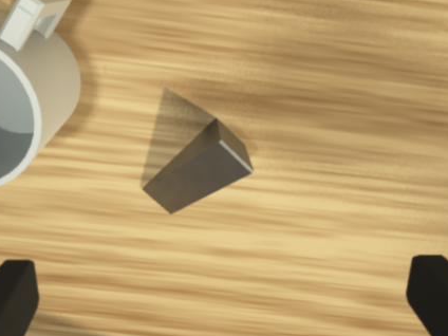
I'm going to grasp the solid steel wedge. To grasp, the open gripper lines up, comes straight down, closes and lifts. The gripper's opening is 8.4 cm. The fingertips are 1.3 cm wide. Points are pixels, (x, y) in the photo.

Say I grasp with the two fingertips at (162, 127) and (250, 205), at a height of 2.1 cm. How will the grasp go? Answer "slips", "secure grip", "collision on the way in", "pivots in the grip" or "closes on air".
secure grip
